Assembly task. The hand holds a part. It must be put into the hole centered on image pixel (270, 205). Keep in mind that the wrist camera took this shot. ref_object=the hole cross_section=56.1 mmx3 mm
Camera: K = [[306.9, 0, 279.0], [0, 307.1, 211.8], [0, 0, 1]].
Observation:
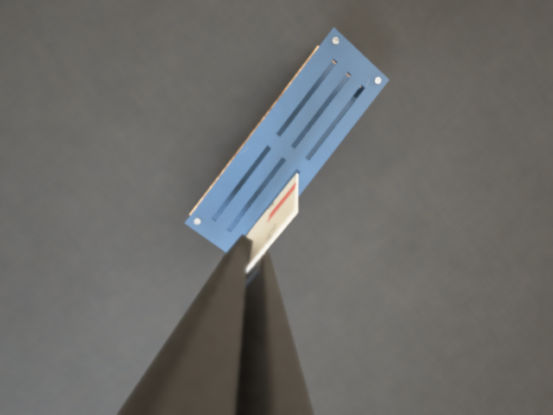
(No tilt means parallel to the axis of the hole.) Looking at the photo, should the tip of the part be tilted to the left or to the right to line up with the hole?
To the left.
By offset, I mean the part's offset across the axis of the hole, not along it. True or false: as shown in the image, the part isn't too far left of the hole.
False
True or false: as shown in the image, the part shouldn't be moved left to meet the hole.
True
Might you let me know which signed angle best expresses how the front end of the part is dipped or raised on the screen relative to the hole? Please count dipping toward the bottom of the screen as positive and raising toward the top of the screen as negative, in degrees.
-5.6°
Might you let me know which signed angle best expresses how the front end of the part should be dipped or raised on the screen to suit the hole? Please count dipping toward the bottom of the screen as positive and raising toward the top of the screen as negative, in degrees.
+5.6°
